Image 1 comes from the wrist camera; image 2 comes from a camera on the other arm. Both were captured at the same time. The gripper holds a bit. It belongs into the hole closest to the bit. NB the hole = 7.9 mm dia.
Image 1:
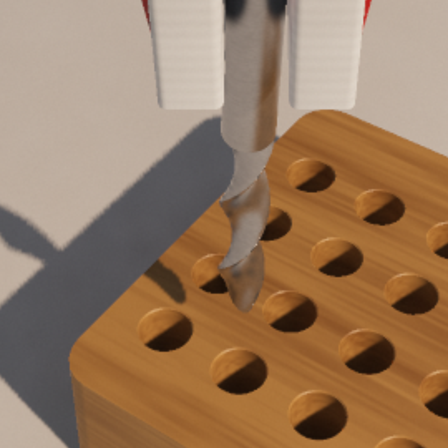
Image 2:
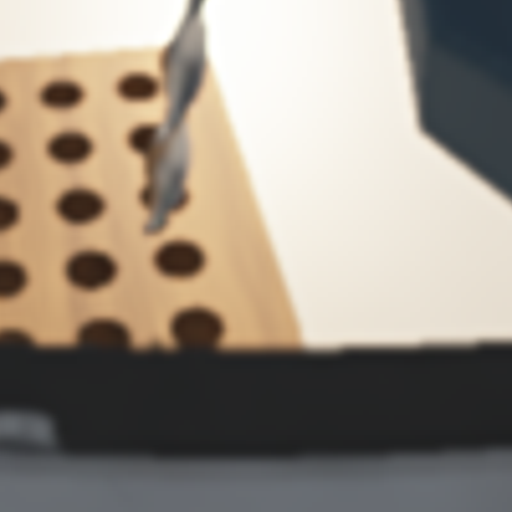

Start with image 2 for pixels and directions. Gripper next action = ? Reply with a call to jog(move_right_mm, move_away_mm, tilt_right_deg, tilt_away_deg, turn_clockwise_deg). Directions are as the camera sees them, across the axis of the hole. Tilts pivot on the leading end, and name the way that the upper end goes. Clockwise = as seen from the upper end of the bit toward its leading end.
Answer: jog(3.3, 3.2, -7, -11, 0)
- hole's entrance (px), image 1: (239, 370)
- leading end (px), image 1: (239, 292)
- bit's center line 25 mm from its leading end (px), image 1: (245, 194)
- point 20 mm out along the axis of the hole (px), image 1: (237, 273)
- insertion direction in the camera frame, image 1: [0.00, 0.81, 0.58]
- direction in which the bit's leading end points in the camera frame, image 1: [-0.04, 0.66, 0.75]
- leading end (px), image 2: (156, 224)
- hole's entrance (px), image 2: (179, 259)
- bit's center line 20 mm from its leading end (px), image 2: (177, 104)
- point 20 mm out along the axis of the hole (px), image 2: (181, 164)
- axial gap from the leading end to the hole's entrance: 1.1 cm
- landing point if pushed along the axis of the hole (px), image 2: (157, 275)
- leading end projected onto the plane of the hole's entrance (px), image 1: (240, 344)
